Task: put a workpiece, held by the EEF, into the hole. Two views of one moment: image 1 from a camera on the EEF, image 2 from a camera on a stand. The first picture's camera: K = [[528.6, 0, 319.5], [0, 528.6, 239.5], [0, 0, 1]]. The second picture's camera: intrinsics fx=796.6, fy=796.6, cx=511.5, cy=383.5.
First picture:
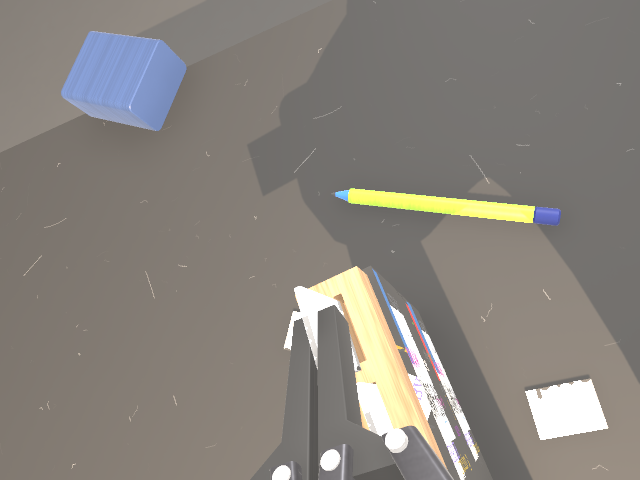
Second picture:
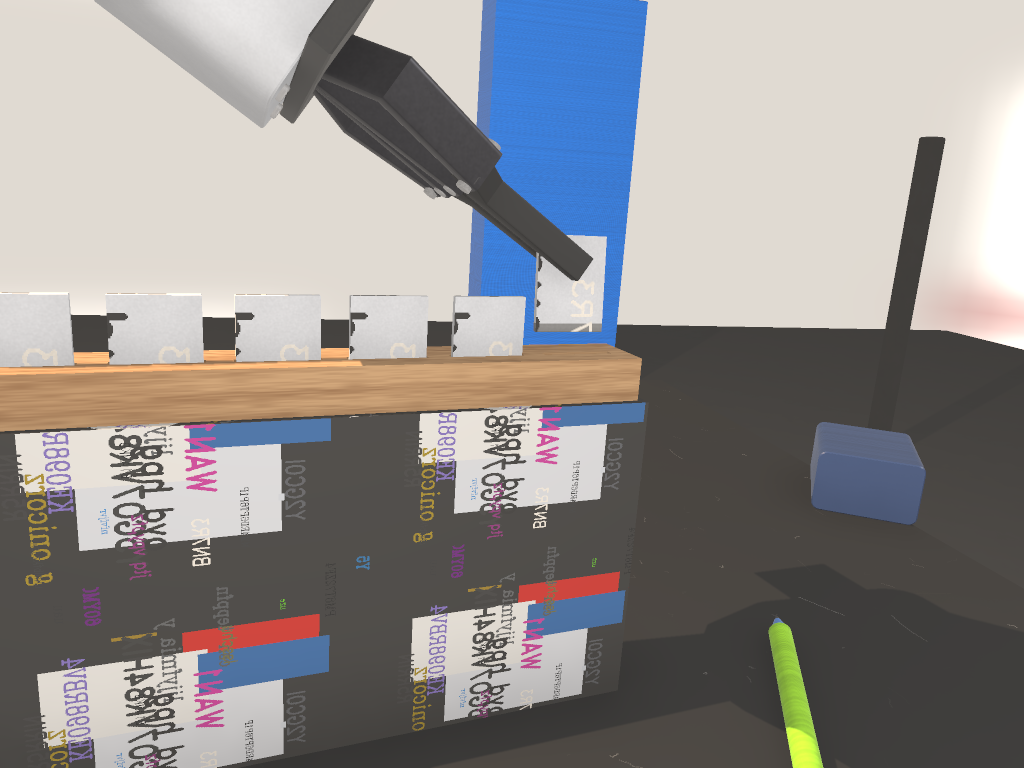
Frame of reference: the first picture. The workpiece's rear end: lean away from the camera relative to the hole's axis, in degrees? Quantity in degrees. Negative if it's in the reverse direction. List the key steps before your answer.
Leading end at (347, 336)
30 mm back along its center line: (311, 327)
If it were straight, that would be at (317, 324)
The difference has a component of 5.2 px further from the camera
At about 3.31 px/mm, that's 5.2 / 3.31 = 1.6 mm
Its rear end leans asin(1.6 / 30) = 3° that way, so its leading end points nearer to the camera
Answer: +3
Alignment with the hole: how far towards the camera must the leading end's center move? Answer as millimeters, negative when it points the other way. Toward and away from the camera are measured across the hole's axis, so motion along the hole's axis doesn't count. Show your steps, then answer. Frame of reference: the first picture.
The first picture: leading end at (347, 336), hole at (349, 327)
The second picture: leading end at (567, 331), hole at (576, 353)
Let g be the gap along the axis, d the offset away from the first picture's camera, and s the offset downward in the first picture
s ≈ 2.9 mm
In the first picture it looks -0.6 mm out along the axis: 0.31 g + 0.95 d - 0.02 s = -0.6
In the second picture it looks 6.9 mm out along the axis: 0.98 g + 0.19 d + 0.06 s = 6.9
Solving: g = 7.4 mm, d = -3.0 mm
Answer: -3.0
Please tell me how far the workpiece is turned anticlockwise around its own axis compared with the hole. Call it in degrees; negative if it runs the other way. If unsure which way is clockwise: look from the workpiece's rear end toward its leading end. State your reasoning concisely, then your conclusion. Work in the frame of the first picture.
Across its leading end, its midline runs from (337, 302) to (359, 371)
Matched to the hole, that would run from (335, 303) to (360, 370)
So it's rolled about 3° clockwise
Answer: -3
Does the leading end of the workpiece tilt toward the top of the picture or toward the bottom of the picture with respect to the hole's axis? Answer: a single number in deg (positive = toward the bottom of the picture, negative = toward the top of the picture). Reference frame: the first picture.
-3
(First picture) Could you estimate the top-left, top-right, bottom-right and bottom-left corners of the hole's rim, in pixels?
(333, 296), (341, 293), (367, 360), (358, 363)
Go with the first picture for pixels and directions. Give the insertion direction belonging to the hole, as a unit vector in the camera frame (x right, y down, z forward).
[0.33, 0.28, 0.90]
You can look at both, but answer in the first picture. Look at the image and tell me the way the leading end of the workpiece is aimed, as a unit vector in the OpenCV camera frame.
[0.39, 0.25, 0.89]
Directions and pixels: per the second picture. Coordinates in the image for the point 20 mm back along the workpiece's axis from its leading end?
(570, 271)
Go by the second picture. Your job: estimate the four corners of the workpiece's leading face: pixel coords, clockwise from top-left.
(533, 331), (598, 331), (601, 332), (535, 332)
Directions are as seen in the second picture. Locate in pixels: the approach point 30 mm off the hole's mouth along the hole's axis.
(584, 264)
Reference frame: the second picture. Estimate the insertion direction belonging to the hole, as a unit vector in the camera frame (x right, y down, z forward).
[-0.06, 0.97, 0.24]
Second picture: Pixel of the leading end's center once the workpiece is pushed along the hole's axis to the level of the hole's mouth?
(566, 353)
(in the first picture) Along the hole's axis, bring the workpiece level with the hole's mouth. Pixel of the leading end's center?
(354, 338)
